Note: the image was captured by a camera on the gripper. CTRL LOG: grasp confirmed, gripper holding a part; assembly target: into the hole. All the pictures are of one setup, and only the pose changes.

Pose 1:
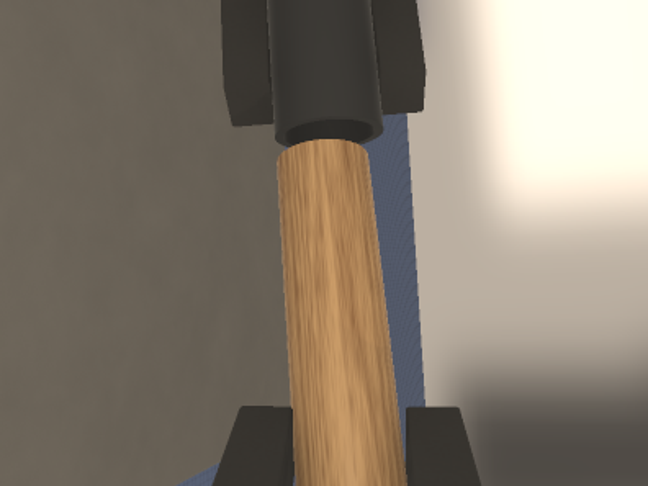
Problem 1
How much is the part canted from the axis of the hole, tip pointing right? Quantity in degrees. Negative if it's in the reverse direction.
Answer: -1
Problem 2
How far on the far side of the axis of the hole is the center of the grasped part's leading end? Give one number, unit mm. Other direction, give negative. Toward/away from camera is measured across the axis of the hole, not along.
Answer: 0
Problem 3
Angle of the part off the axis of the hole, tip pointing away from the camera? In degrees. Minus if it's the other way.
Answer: 10
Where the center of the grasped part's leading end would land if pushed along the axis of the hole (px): [320, 134]
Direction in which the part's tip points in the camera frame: [-0.09, -0.88, 0.46]

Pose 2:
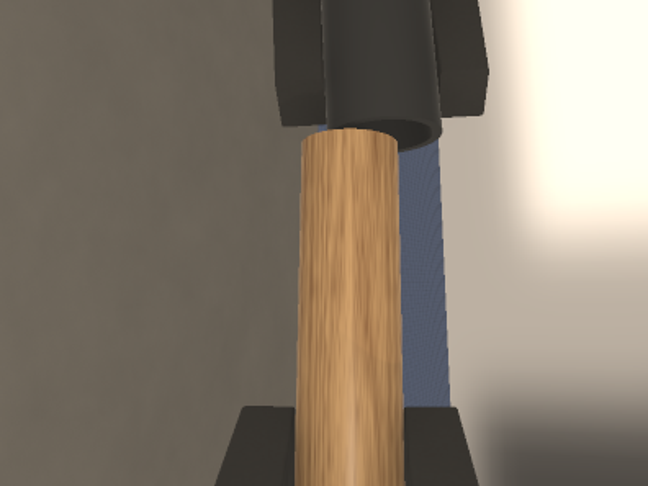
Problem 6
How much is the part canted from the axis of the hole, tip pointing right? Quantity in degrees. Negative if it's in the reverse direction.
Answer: 3
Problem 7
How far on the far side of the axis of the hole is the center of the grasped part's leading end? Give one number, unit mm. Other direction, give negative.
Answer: 0
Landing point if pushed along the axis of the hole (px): [349, 137]
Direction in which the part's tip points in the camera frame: [0.00, -0.94, 0.33]
